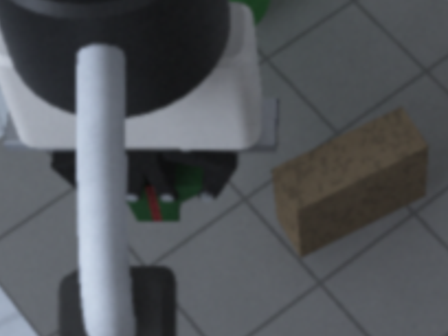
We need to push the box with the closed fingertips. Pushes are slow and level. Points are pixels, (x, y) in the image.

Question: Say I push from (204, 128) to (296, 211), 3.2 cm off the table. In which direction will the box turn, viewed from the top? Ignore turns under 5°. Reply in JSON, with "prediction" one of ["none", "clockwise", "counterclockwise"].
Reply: {"prediction": "counterclockwise"}
